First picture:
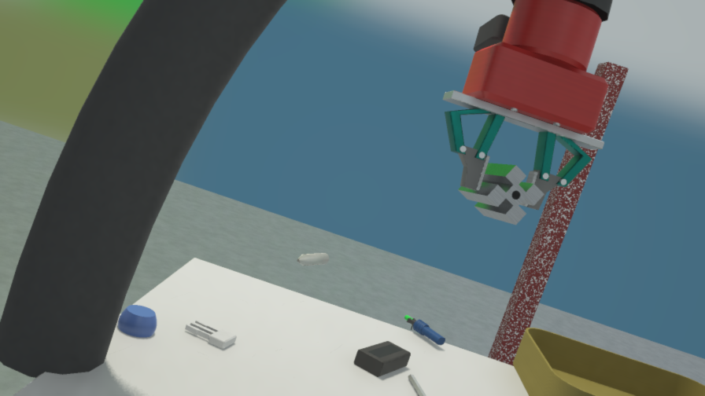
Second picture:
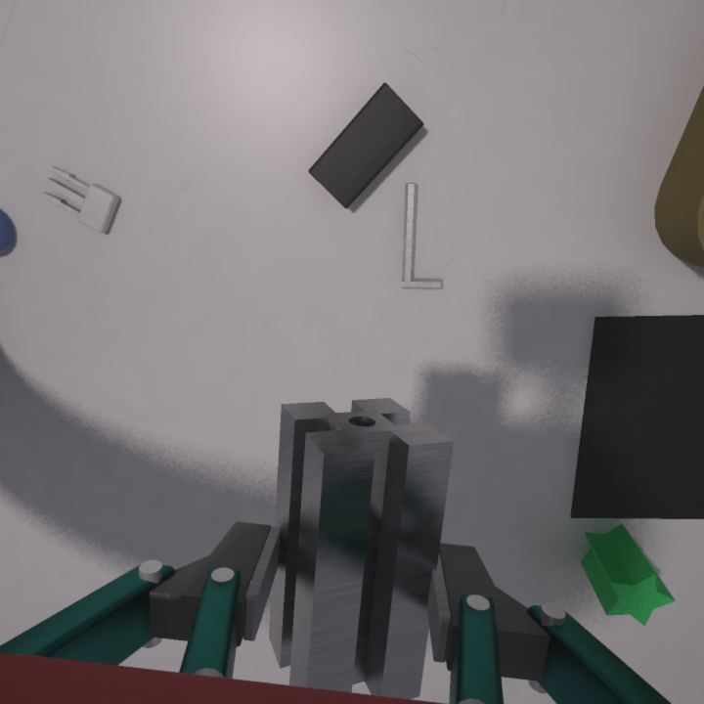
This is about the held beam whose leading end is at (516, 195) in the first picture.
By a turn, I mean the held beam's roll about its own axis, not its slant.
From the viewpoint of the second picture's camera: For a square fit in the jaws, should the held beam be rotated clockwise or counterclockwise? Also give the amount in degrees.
27° clockwise
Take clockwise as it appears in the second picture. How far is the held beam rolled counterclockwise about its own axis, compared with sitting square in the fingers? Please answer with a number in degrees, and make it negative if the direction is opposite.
27
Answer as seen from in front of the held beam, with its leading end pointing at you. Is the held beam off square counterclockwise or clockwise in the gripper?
clockwise
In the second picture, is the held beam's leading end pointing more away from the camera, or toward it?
away
